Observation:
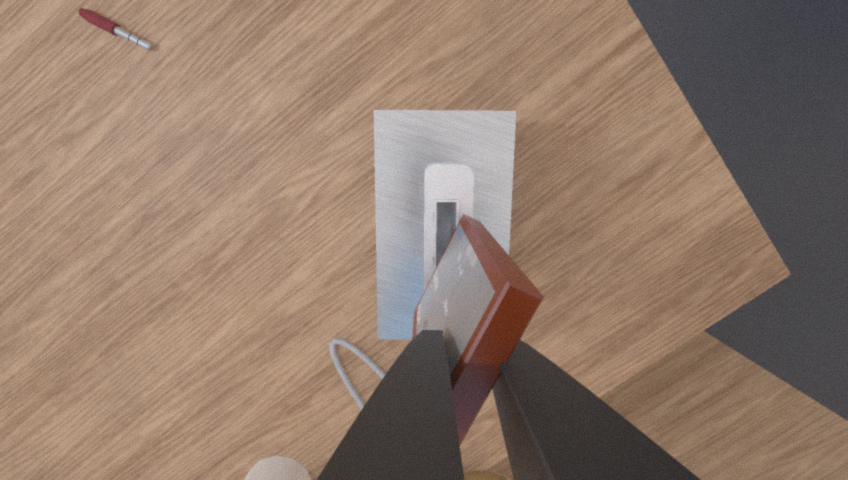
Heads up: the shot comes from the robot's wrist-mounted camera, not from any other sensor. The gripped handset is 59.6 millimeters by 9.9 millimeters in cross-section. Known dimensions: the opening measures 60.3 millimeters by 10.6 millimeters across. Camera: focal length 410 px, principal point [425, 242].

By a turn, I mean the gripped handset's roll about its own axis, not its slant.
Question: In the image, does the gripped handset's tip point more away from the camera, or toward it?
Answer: away

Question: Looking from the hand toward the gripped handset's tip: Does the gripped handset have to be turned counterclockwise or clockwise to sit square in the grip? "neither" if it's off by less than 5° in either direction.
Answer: counterclockwise
